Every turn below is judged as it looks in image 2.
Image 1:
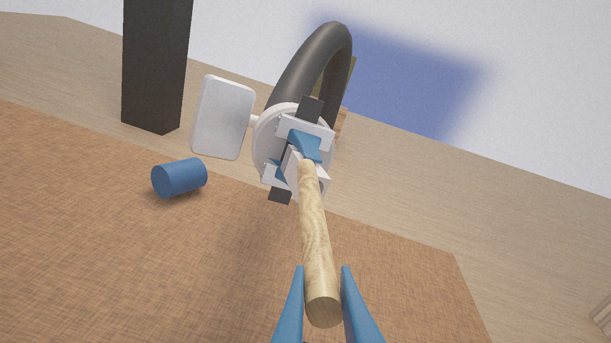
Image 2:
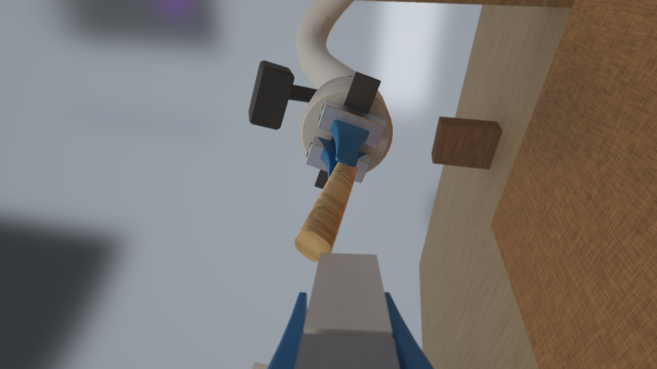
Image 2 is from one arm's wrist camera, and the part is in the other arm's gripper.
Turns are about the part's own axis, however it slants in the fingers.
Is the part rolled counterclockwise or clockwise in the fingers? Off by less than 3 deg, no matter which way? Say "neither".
Clockwise

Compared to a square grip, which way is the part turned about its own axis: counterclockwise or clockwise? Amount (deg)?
Clockwise, 16.9 deg
